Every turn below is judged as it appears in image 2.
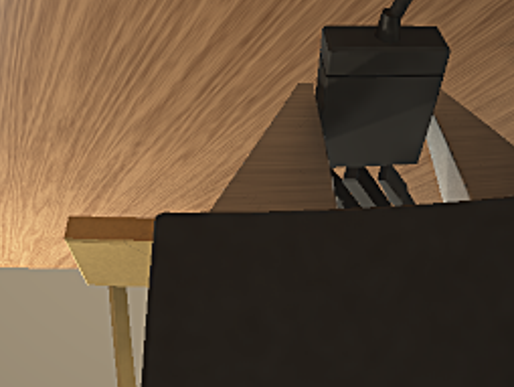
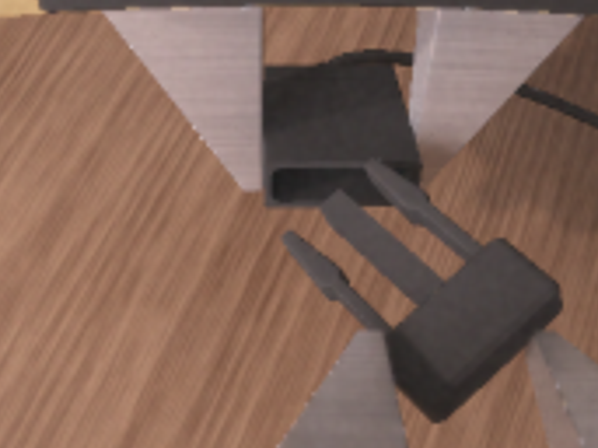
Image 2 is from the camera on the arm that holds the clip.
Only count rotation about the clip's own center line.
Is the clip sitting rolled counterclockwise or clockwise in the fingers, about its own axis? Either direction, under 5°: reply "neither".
counterclockwise
